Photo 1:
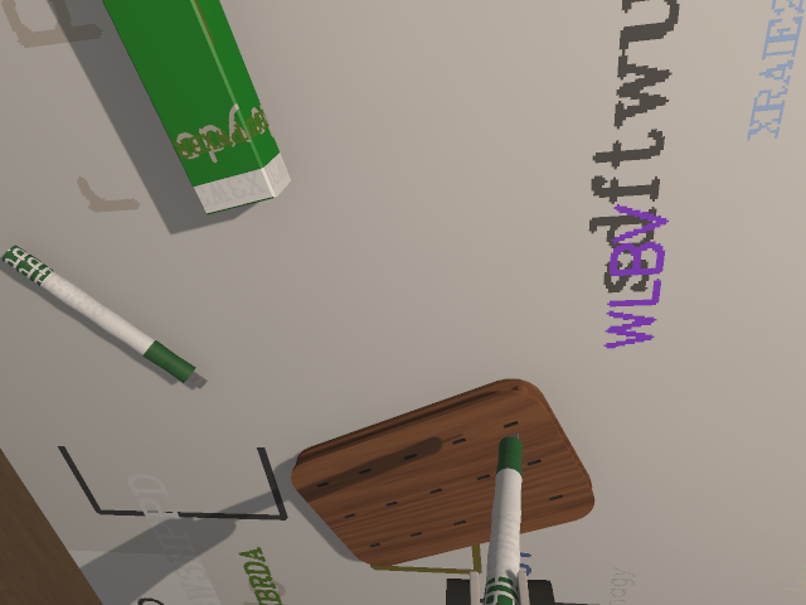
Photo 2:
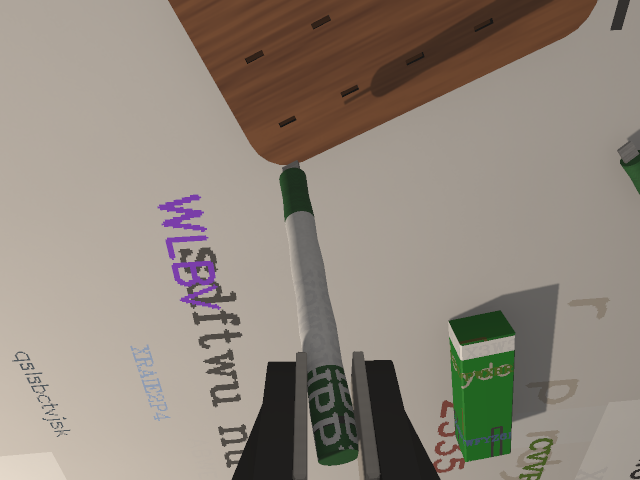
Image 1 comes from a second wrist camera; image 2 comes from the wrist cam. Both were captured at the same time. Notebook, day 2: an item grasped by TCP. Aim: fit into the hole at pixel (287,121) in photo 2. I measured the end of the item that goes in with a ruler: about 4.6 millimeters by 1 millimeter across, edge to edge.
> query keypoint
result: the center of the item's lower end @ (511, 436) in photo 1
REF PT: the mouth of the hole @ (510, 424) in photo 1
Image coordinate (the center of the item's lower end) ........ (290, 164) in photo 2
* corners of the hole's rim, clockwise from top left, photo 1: (502, 425), (516, 420), (518, 423), (504, 428)
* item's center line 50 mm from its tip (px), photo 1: (504, 551)
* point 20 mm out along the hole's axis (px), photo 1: (512, 471)
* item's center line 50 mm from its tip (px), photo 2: (316, 320)
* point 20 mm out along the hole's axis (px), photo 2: (288, 144)
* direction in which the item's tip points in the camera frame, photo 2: [-0.14, -0.70, 0.70]
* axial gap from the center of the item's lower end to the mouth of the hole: 13.5 mm
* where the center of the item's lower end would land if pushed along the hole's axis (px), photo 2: (289, 148)
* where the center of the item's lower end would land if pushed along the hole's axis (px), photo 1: (509, 406)
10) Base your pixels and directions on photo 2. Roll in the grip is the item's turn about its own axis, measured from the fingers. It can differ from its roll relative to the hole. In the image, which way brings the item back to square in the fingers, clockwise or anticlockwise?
clockwise
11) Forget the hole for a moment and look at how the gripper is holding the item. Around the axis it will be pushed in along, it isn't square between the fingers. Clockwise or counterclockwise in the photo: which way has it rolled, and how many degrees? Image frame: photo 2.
counterclockwise, 27 degrees
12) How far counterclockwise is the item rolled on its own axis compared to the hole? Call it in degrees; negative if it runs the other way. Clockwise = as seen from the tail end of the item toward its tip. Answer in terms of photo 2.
+3
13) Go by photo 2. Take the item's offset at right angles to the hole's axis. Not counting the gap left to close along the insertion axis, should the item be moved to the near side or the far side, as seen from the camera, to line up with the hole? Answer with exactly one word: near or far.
near
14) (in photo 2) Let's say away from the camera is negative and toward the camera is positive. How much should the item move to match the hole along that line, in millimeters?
+7.7 mm
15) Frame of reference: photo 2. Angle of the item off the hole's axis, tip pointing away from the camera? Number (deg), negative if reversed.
-15
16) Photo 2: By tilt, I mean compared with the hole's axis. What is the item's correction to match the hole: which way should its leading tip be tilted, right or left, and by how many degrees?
Right, 3 degrees
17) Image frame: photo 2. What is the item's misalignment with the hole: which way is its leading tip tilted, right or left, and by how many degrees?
Left, 3 degrees
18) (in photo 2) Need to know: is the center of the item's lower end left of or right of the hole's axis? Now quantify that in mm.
right, 0.1 mm
